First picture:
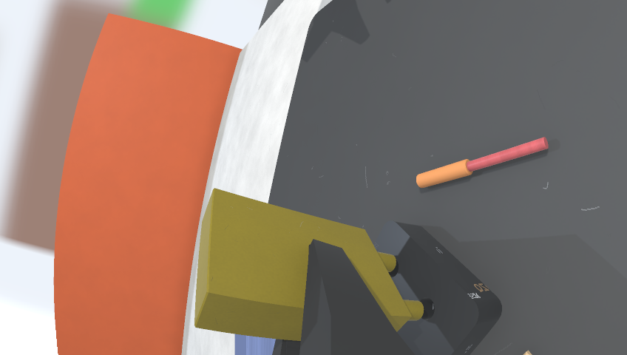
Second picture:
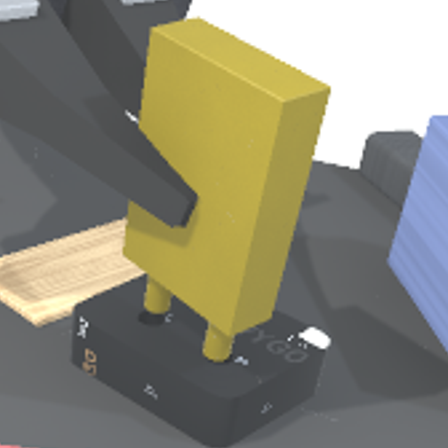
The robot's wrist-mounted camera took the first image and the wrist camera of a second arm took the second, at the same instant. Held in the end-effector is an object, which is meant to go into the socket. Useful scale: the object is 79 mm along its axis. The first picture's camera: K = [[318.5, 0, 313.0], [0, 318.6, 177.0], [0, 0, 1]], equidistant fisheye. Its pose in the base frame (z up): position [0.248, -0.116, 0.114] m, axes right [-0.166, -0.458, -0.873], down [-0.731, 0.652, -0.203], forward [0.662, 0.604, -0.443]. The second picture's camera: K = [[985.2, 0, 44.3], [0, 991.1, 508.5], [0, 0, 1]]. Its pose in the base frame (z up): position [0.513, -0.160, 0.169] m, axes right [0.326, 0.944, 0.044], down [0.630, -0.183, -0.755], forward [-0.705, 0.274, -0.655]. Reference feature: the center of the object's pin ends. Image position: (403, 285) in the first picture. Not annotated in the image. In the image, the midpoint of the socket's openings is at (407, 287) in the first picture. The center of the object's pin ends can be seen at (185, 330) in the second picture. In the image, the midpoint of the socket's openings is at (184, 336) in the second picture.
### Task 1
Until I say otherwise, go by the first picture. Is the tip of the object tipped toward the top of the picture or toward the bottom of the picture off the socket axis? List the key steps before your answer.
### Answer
Tip at (403, 285)
50 mm back along its center line: (290, 268)
If it were straight, that would be at (290, 282)
The difference has a component of 14.4 px toward the top of the picture
At about 3.05 px/mm, that's 14.4 / 3.05 = 4.7 mm
Its tail end leans asin(4.7 / 50) = 5° that way, so its tip points toward the bottom of the picture
Answer: Down

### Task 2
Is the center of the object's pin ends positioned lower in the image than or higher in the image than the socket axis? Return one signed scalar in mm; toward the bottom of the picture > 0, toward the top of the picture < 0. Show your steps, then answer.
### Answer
Tip at (403, 285), socket at (407, 287)
Gap along the axis ≈ 2.5 mm
Pushed straight in, it lands at (407, 285)
Its miss has a component of 1.3 px toward the top of the picture
Scale that way ≈ 2.4 px/mm
Offset = 1.3 / 2.4 = 0.5 mm
Answer: -0.5

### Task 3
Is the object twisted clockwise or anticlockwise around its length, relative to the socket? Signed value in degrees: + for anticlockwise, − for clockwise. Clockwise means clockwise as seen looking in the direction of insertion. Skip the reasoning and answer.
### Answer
-7

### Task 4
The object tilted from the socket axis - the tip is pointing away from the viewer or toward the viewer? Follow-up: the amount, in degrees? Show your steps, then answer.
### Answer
Tip at (403, 285)
50 mm back along its center line: (290, 268)
If it were straight, that would be at (290, 282)
The difference has a component of 1.5 px away from the viewer
At about 1.31 px/mm, that's 1.5 / 1.31 = 1.1 mm
Its tail end leans asin(1.1 / 50) = 1° that way, so its tip points toward the viewer
Answer: Toward, 1°
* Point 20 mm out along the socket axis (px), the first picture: (370, 287)
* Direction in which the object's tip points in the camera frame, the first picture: [0.88, 0.28, 0.39]
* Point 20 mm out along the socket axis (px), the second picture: (194, 274)
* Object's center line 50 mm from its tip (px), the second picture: (216, 170)
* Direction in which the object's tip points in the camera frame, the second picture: [-0.05, 0.69, 0.72]
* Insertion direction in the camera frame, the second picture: [-0.04, 0.75, 0.65]
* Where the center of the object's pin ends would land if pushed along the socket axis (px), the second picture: (184, 337)
